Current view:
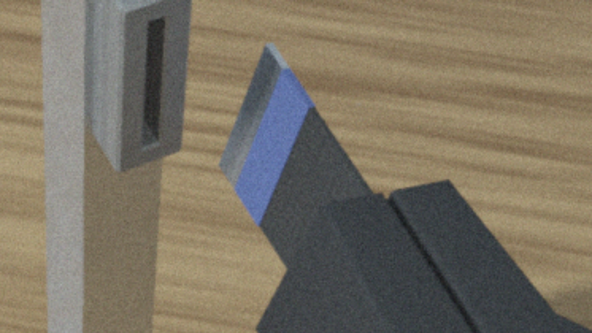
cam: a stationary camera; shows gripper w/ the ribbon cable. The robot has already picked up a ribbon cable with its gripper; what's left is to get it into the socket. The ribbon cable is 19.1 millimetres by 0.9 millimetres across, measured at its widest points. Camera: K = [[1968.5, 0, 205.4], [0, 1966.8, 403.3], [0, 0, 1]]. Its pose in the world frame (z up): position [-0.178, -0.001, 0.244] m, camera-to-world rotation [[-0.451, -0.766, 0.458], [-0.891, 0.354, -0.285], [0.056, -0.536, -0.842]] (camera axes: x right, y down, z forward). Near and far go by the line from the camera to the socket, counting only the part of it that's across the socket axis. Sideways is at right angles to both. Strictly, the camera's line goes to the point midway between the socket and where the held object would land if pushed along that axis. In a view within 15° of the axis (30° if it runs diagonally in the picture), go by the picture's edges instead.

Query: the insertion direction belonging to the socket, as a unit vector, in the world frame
[1.00, 0.00, 0.00]

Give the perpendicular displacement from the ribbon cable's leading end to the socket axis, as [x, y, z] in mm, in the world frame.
[0.0, 11.7, 8.5]

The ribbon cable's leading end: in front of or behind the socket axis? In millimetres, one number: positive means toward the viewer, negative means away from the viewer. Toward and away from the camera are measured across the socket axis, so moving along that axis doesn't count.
-12.5

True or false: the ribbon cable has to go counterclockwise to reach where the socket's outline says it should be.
True.

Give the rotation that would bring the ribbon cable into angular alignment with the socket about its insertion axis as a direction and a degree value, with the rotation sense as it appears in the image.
anticlockwise 14 deg

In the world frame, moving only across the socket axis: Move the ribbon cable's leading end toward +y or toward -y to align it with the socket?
+y

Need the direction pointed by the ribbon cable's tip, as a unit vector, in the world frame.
[1.00, 0.00, 0.00]

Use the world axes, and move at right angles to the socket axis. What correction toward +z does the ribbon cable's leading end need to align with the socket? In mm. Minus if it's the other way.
8.5

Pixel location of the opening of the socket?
(154, 86)

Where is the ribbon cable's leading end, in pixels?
(244, 105)

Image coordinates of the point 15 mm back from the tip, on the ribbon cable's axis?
(307, 200)

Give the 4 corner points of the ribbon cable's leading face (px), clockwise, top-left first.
(265, 43), (272, 42), (225, 163), (218, 165)

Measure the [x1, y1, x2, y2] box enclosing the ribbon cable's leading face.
[218, 42, 272, 165]

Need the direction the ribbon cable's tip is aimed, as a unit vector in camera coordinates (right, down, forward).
[-0.45, -0.77, 0.46]

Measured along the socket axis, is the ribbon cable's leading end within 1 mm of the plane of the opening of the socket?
Yes

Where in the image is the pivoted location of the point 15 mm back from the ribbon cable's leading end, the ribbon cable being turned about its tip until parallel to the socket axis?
(307, 200)

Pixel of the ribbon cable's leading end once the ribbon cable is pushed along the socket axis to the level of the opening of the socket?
(244, 104)

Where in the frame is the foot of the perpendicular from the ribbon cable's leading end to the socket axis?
(154, 86)
